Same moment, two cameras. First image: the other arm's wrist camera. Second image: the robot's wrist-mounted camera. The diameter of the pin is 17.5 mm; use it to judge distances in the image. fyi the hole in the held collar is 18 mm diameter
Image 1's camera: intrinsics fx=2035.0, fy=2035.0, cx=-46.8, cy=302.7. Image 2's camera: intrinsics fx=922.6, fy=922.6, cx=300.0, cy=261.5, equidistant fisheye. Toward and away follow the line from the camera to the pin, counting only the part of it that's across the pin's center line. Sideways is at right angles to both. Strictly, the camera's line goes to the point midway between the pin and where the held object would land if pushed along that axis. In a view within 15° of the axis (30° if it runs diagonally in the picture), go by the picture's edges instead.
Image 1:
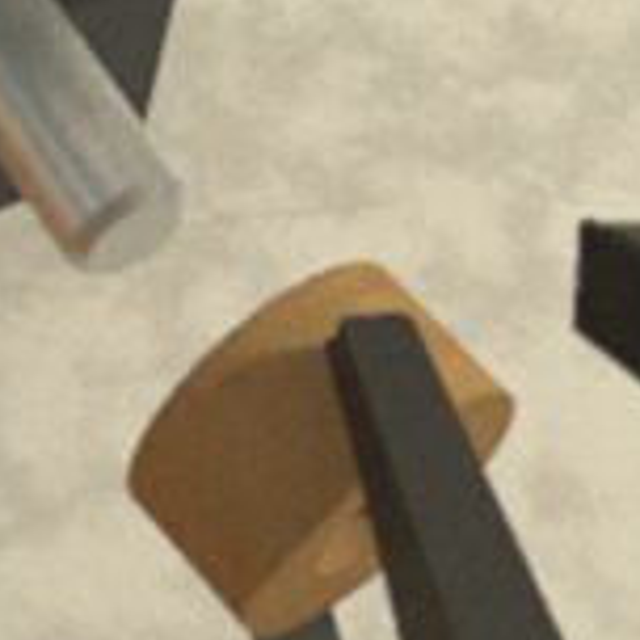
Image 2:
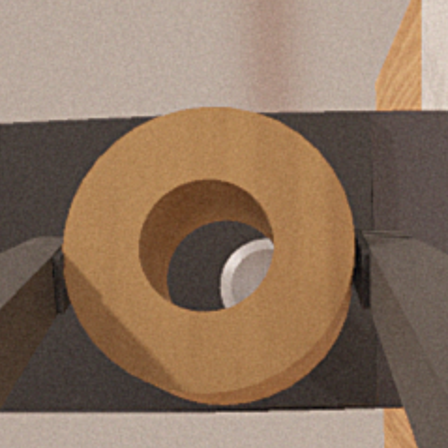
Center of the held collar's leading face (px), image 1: (258, 385)
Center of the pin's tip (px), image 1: (135, 238)
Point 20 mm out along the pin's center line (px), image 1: (221, 364)
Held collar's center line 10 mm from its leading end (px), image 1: (316, 447)
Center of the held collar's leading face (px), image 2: (224, 277)
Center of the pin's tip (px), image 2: (267, 285)
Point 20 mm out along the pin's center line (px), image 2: (264, 276)
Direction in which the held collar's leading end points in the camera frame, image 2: [0.04, 0.22, 0.97]
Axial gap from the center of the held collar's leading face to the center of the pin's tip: 26.9 mm
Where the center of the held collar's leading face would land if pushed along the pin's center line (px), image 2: (235, 288)
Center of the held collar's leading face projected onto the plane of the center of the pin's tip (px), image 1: (139, 212)

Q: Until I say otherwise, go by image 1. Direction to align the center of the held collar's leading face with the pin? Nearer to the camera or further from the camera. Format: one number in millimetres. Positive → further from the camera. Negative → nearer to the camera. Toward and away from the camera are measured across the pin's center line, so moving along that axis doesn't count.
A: 5.5

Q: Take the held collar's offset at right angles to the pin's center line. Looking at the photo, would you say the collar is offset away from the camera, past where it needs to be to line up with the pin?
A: No

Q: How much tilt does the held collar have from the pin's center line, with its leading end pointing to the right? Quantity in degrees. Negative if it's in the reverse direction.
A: -8

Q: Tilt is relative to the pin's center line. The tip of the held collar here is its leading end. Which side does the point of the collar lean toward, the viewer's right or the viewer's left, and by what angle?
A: The viewer's left, 8°

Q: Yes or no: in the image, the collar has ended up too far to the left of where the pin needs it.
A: No

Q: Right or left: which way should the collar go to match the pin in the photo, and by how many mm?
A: Left, 2.2 mm

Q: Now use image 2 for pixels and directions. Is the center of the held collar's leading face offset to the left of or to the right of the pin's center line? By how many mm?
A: 5.9 mm left
